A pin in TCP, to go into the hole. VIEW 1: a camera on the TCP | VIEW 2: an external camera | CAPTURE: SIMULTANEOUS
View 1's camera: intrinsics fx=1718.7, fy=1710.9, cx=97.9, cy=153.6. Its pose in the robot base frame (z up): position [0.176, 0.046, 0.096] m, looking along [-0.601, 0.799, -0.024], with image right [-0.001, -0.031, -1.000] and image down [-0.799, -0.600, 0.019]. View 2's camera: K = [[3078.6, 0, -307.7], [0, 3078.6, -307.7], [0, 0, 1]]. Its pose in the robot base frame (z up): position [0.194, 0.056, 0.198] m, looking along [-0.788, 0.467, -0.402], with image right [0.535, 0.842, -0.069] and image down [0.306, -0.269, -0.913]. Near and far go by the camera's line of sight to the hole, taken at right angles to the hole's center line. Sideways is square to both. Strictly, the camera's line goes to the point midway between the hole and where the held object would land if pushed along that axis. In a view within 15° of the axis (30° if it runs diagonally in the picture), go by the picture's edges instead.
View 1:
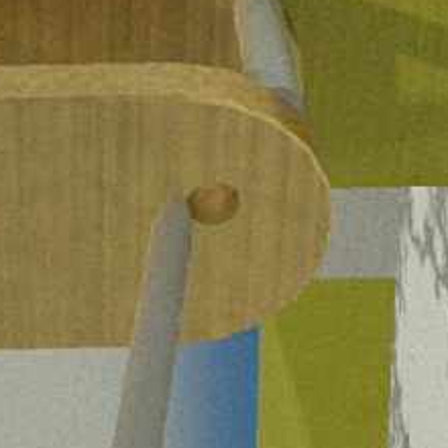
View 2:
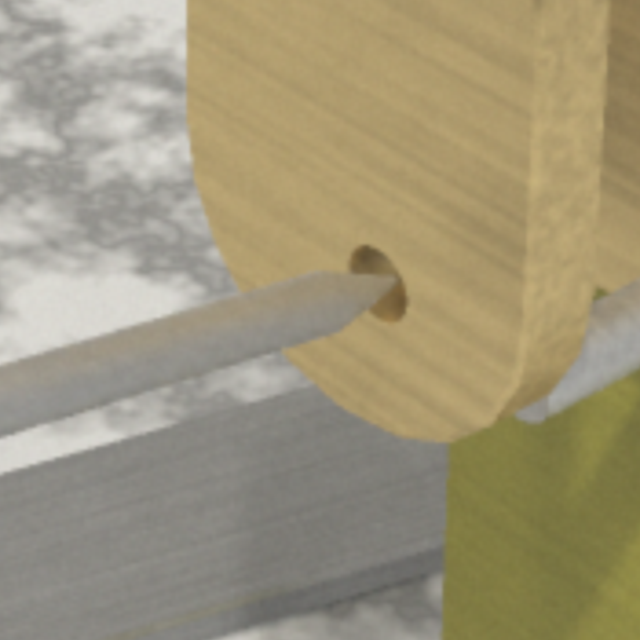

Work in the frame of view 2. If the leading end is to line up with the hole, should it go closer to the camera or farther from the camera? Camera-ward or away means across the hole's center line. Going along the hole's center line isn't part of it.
Farther
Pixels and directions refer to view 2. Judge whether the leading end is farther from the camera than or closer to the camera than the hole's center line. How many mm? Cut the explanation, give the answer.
5.4 mm closer
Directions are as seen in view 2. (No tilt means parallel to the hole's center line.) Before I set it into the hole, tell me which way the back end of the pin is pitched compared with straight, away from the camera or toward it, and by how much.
Toward the camera by 7°
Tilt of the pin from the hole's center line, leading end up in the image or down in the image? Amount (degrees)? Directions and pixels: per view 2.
6° down
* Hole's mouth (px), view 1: x=213, y=203
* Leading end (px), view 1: x=179, y=188
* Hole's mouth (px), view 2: x=378, y=284
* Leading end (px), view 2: x=393, y=281
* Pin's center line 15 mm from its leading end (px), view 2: x=213, y=336
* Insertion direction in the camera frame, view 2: [0.84, -0.27, 0.47]
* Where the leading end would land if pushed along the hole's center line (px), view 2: x=425, y=266
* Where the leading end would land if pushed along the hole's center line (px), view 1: x=177, y=171
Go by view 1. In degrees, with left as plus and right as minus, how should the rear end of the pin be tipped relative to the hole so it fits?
-9°
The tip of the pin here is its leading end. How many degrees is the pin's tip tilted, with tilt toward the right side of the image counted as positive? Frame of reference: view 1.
9°
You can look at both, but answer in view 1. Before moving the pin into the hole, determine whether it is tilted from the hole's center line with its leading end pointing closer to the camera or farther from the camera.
Farther
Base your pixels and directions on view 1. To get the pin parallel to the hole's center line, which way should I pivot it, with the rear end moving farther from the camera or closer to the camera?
Farther
